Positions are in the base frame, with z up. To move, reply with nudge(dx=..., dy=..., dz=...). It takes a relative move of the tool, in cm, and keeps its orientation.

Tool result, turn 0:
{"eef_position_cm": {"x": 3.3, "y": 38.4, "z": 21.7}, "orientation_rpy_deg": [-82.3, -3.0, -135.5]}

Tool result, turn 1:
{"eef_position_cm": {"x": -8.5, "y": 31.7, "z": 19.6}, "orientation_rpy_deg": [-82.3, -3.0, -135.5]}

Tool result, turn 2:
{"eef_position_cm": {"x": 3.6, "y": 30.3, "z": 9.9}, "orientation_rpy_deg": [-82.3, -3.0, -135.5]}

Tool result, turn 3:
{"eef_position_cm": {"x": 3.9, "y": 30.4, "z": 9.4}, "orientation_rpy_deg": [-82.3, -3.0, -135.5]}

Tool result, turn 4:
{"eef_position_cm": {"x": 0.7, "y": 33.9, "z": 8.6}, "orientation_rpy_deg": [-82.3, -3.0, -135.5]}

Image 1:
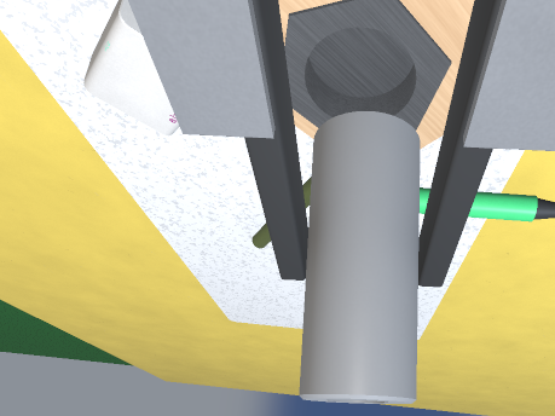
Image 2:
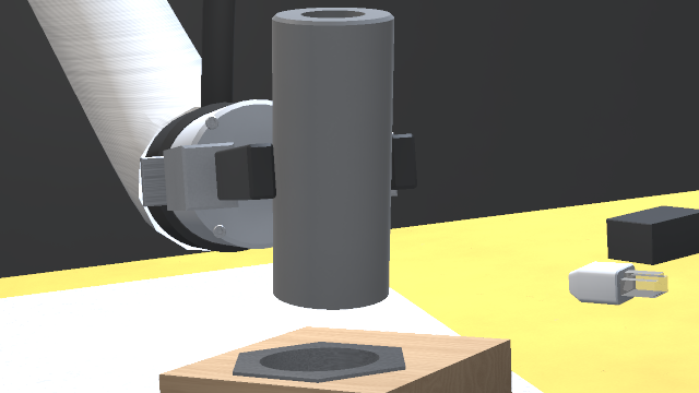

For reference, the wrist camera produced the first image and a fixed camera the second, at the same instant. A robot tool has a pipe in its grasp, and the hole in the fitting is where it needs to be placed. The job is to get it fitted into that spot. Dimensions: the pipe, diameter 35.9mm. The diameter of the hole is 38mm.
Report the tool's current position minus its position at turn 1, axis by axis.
{"x": 9.2, "y": 2.2, "z": -11.0}

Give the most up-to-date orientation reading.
[-82.3, -3.0, -135.5]

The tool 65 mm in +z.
nudge(dx=0.0, dy=0.0, dz=6.5)
